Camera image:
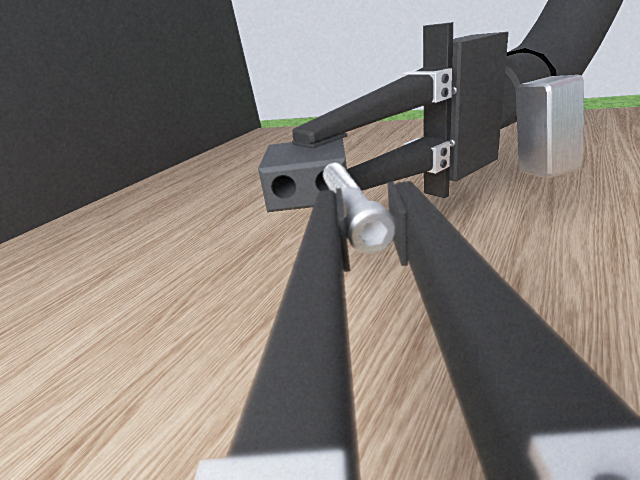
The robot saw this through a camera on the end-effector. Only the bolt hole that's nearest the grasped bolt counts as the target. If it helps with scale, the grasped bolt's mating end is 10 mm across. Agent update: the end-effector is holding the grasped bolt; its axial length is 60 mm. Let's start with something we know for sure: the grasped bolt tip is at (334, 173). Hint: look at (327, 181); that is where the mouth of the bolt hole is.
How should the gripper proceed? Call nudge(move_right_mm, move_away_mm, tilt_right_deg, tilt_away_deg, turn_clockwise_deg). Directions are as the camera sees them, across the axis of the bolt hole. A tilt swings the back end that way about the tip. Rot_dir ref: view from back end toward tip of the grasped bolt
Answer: nudge(-3.0, 5.6, -10, 0, 0)
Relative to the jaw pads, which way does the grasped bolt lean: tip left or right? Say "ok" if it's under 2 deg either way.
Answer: Left
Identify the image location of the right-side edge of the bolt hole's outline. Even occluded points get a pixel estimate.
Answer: (340, 181)
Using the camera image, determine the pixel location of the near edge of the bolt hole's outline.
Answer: (327, 169)
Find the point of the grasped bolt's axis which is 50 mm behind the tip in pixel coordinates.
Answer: (364, 220)
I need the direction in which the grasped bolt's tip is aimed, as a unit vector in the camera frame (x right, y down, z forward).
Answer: [-0.17, -0.45, 0.88]
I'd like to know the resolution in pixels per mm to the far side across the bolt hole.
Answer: 2.1
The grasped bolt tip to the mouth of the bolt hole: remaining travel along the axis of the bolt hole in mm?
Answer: 6 mm
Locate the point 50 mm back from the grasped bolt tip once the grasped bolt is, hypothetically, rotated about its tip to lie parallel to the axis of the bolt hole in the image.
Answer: (337, 223)
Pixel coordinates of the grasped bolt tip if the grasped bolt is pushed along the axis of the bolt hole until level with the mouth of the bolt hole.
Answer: (333, 169)
